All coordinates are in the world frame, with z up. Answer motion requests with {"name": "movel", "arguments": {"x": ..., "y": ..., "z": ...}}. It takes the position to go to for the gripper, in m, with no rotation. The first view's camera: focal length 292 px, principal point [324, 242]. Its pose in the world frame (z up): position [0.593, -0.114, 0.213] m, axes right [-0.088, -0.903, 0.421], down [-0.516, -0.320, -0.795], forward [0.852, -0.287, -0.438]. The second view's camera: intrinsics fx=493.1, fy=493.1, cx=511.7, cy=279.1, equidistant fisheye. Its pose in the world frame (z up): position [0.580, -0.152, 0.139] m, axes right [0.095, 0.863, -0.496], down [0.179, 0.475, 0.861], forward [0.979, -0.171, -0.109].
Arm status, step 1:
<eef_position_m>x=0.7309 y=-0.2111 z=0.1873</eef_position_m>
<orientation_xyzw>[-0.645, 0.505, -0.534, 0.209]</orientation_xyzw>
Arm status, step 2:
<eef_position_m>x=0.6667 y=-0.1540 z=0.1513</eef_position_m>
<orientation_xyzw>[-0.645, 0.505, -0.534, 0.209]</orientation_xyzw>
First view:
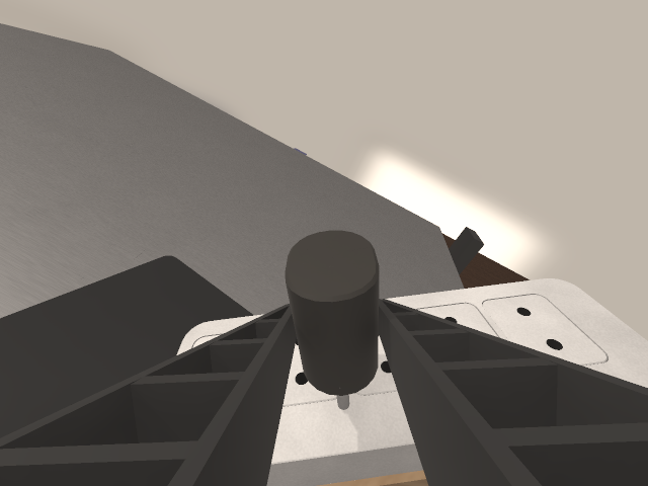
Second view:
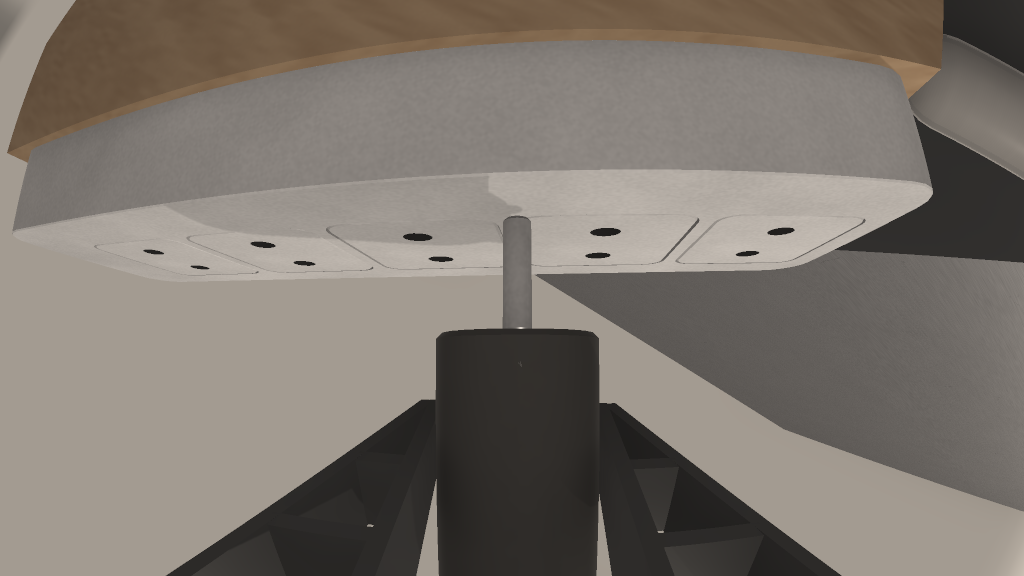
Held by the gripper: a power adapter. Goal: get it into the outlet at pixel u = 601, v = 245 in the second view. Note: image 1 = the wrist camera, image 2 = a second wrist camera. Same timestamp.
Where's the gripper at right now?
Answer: x=0.6667 y=-0.1540 z=0.1513
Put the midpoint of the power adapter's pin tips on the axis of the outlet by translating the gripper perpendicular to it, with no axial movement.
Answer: {"name": "movel", "arguments": {"x": 0.6804, "y": -0.1403, "z": 0.1434}}
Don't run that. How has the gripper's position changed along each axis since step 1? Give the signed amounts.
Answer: x=-0.0642 y=0.0571 z=-0.0360
